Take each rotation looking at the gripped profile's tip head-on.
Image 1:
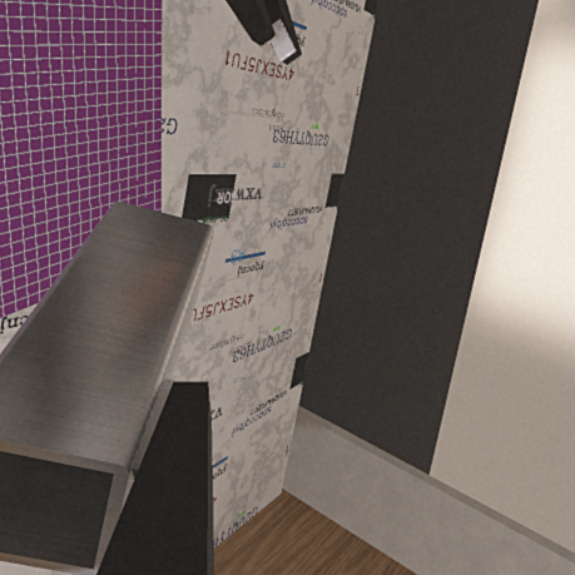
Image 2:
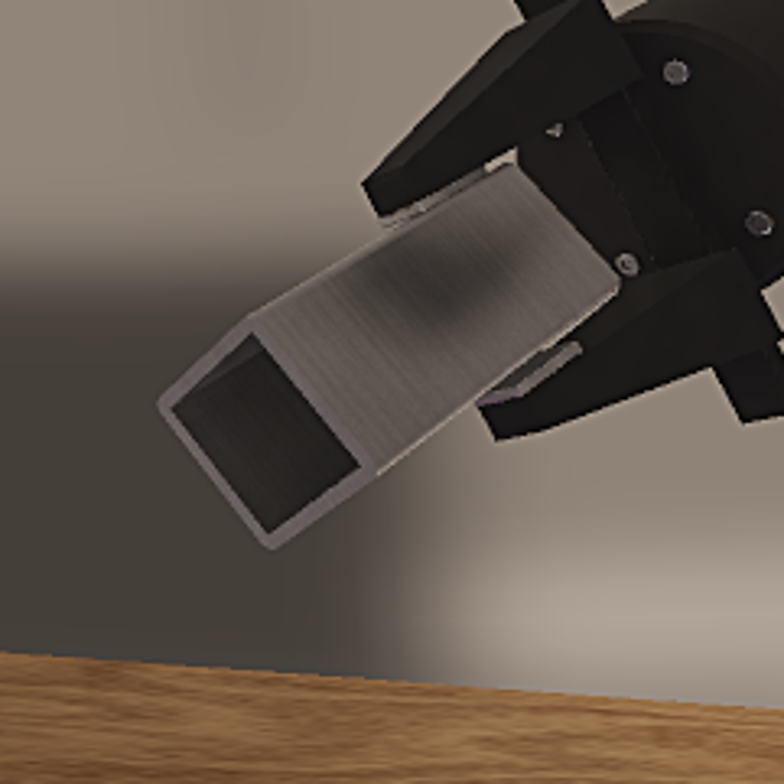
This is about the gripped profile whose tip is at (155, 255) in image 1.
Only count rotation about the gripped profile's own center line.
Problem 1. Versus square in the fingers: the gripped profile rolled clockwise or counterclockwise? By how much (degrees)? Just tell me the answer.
16° counterclockwise

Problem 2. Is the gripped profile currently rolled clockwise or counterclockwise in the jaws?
counterclockwise
